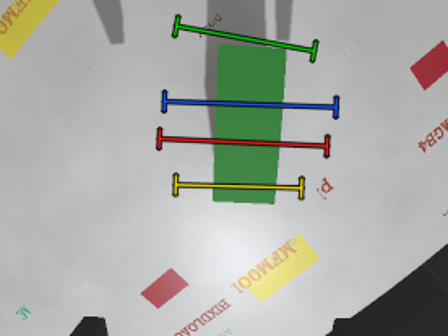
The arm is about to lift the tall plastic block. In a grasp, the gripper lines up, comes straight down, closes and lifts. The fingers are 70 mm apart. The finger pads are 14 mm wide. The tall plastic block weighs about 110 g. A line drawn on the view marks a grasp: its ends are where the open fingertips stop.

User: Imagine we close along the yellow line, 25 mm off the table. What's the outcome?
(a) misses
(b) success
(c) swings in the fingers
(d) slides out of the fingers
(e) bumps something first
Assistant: b
